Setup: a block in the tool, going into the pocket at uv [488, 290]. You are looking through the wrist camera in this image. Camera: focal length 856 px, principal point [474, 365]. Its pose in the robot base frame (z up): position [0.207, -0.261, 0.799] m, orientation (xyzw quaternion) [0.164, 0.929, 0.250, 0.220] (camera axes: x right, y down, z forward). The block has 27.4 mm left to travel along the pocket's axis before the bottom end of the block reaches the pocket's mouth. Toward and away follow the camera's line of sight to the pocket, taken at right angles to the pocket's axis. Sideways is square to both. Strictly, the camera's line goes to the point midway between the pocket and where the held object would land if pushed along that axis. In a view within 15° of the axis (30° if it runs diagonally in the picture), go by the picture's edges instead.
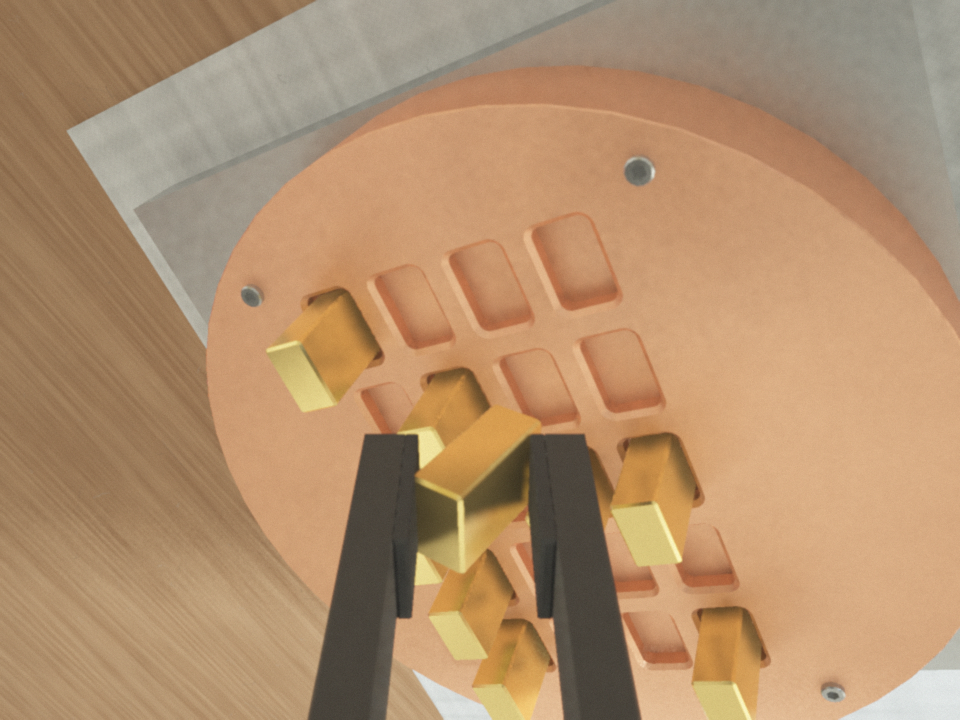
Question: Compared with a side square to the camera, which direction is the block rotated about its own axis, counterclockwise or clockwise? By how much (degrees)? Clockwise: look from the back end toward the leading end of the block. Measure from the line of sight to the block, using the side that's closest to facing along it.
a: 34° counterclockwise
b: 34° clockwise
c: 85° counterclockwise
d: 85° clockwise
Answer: a
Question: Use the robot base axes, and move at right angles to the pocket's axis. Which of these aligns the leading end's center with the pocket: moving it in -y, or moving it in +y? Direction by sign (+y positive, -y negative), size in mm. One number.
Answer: -15.6
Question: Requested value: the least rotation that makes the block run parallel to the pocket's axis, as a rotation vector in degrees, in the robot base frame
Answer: [-8, -13, 0]
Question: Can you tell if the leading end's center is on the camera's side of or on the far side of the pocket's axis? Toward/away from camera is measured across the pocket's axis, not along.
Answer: far side
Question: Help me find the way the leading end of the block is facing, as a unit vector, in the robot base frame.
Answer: [-0.22, 0.14, -0.96]
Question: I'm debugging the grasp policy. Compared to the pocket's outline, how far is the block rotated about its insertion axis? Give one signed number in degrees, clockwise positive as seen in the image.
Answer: 24°
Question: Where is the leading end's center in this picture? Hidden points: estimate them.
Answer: [517, 448]
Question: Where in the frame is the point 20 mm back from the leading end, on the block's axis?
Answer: [441, 522]
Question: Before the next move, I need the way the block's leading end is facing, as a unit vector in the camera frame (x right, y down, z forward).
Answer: [0.56, -0.45, 0.70]
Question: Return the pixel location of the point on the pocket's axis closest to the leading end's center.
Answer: [431, 375]
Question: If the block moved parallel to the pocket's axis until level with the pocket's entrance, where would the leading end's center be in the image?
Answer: [561, 354]
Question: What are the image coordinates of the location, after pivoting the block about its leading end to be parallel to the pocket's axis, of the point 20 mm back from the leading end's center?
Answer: [475, 537]
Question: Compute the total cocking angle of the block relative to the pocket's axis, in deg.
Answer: 15°
